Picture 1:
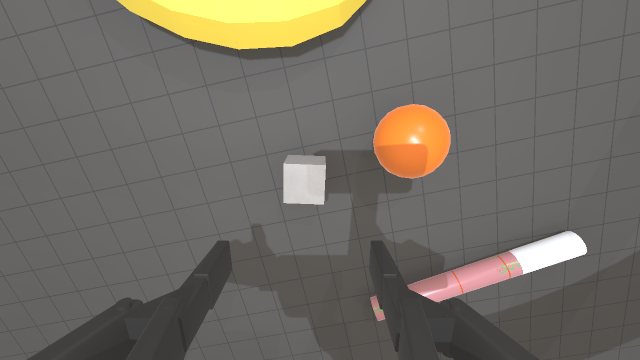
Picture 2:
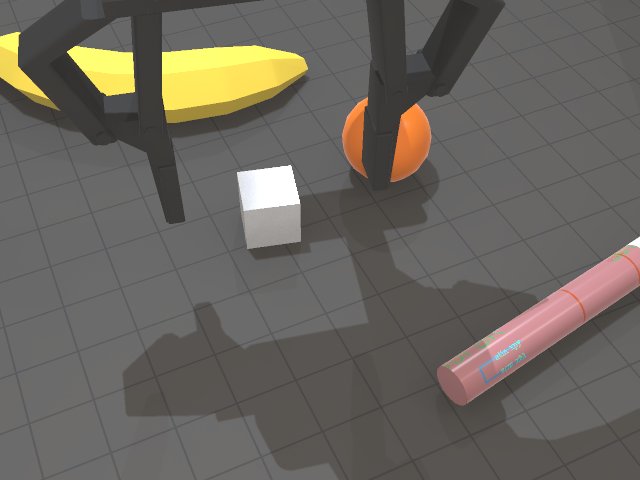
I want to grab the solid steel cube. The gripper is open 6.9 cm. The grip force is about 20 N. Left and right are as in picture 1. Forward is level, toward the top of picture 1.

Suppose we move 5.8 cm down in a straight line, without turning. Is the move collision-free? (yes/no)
no
